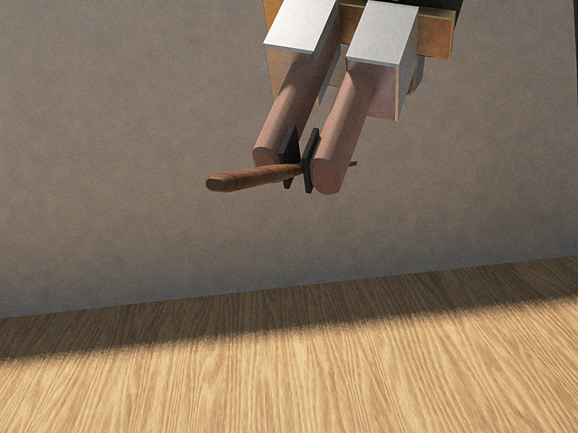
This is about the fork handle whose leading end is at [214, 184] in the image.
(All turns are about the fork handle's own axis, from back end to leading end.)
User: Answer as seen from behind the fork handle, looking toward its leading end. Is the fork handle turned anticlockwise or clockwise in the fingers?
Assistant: Clockwise

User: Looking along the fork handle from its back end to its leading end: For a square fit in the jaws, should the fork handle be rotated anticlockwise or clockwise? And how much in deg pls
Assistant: 4.7° anticlockwise

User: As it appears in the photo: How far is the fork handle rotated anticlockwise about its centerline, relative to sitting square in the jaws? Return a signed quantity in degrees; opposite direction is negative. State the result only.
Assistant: 4.7
